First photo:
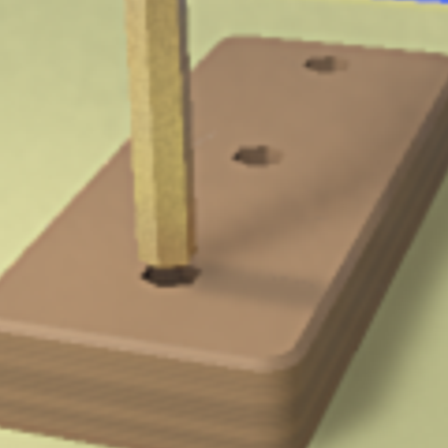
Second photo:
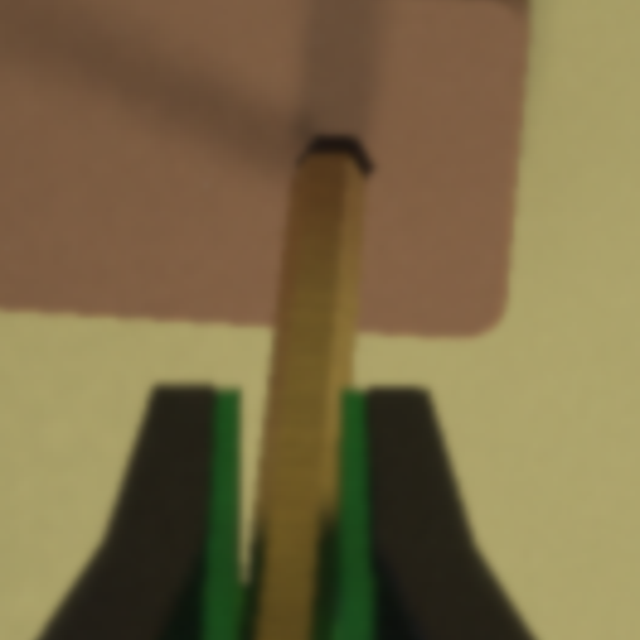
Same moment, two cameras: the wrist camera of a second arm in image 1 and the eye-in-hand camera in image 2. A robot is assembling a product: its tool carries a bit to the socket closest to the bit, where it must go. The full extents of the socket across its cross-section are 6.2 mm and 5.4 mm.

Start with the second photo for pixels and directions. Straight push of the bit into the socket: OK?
Yes. It's lined up and straight, so guide it straight in.
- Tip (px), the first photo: [167, 257]
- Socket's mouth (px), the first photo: [170, 274]
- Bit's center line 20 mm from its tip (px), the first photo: [158, 62]
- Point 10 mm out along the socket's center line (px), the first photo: [168, 179]
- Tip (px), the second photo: [329, 179]
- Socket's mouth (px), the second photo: [335, 165]
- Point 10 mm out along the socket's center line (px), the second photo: [328, 237]
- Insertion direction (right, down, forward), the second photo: [0.11, -0.53, 0.84]
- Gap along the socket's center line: 1.5 mm
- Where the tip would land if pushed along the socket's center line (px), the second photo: [330, 168]
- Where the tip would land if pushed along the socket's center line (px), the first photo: [168, 271]
